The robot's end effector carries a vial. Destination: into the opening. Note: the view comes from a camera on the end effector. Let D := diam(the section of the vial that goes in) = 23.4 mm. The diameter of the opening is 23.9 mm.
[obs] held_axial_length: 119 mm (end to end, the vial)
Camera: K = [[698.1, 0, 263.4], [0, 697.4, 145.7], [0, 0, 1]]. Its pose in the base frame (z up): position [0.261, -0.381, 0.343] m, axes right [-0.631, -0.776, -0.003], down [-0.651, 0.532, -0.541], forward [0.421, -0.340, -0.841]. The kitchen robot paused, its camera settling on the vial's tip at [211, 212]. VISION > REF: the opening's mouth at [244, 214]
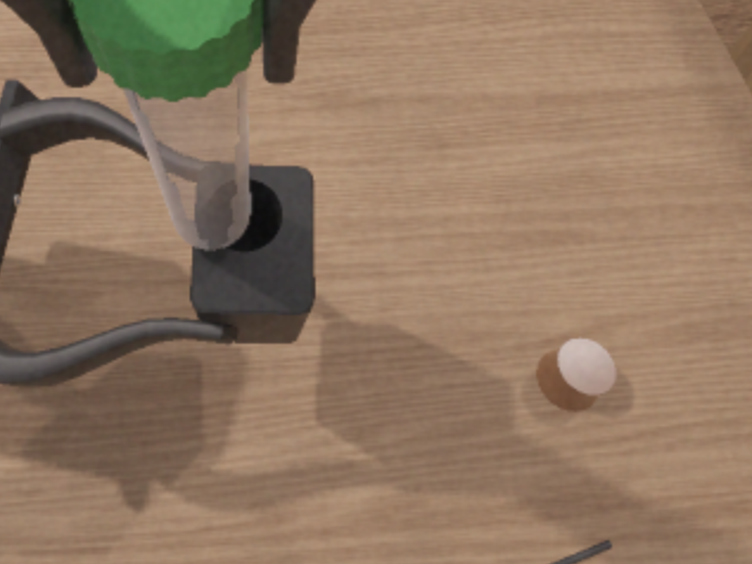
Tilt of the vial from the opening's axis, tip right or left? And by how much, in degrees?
Right, 0.2 degrees

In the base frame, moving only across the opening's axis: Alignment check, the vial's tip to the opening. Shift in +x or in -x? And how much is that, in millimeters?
-x, 5 mm

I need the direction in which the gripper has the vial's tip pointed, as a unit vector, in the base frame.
[0.15, -0.10, -0.98]

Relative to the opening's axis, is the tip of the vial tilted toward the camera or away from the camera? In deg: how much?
Away, 0.1 degrees

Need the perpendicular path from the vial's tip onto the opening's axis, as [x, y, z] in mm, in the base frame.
[-4.9, -8.8, 0.1]

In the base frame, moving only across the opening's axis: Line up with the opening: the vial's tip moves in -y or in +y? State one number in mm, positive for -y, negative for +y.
9

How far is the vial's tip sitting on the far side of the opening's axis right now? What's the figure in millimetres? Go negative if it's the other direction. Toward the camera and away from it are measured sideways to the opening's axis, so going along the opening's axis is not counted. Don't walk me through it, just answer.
-1
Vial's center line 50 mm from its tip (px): [199, 149]
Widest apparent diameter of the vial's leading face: 70 px
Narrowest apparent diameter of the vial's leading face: 66 px
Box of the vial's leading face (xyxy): [176, 180, 245, 246]
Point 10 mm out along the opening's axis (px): [244, 204]
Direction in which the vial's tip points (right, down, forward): [-0.01, 0.39, 0.92]
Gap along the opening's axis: 7 mm
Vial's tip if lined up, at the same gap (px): [244, 207]
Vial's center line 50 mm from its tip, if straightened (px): [199, 148]
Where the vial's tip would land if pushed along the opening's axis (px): [212, 219]
